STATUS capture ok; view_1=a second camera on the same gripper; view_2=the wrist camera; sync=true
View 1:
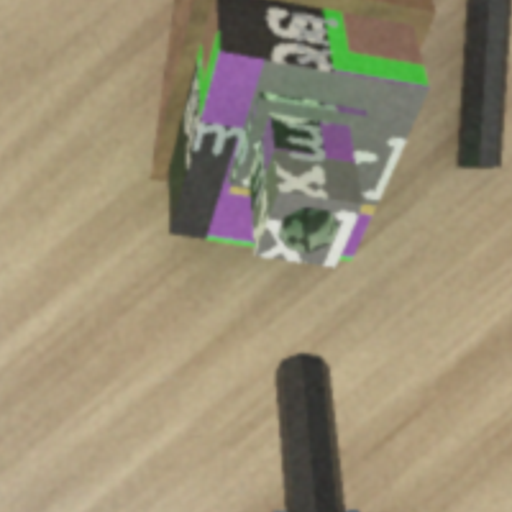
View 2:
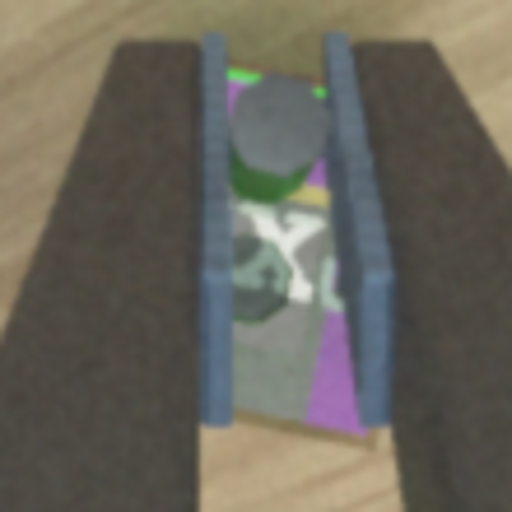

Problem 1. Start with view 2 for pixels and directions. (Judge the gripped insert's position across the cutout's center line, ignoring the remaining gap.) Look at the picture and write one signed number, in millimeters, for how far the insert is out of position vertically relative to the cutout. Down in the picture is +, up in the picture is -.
-9.8 mm

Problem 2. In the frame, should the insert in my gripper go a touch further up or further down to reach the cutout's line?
down

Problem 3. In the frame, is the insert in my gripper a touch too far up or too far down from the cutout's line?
up

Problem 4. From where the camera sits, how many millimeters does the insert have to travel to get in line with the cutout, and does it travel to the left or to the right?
1.2 mm, to the left

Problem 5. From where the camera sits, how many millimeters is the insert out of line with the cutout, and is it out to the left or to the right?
1.2 mm, to the right

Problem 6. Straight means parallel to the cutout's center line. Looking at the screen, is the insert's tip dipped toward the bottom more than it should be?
Yes

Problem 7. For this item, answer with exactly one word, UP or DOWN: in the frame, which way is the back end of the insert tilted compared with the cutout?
UP
